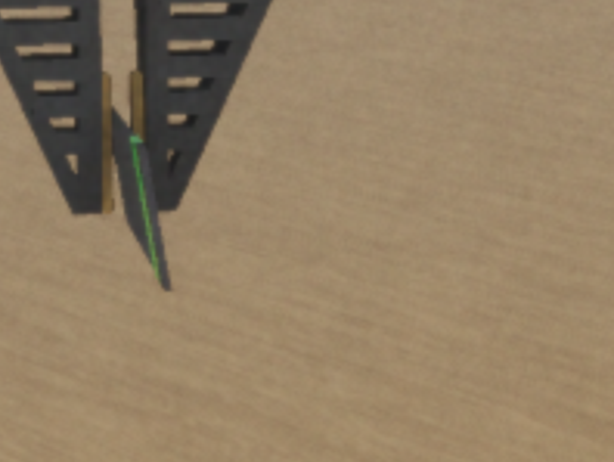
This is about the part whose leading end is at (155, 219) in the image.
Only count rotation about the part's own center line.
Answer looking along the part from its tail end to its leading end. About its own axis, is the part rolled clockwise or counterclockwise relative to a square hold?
clockwise
